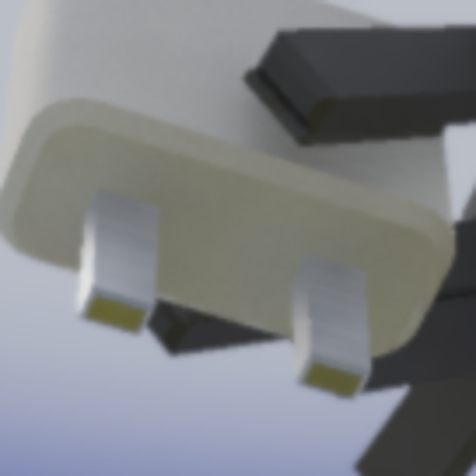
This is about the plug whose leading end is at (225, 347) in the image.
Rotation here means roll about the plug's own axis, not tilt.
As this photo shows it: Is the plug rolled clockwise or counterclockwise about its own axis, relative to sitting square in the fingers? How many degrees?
7° counterclockwise

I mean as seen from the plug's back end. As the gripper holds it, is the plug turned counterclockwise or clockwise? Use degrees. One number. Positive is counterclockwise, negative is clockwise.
-7

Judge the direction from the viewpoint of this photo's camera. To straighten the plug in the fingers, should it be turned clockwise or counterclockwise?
clockwise

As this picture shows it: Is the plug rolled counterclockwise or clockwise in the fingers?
counterclockwise
